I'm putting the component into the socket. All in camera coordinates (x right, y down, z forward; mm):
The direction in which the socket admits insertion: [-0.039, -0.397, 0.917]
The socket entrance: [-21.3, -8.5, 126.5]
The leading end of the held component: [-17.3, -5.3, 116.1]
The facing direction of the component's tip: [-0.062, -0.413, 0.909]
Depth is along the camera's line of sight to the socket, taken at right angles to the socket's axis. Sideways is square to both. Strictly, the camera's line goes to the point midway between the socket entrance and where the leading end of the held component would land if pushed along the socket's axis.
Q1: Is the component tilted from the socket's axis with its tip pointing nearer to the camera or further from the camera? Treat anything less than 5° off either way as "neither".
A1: neither
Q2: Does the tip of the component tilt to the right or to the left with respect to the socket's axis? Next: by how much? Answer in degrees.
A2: left, 2°
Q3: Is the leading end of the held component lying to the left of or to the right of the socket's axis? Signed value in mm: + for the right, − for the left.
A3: +2.9
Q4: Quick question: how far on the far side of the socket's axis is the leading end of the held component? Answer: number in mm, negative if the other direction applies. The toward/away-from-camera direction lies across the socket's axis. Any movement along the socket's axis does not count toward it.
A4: -2.3
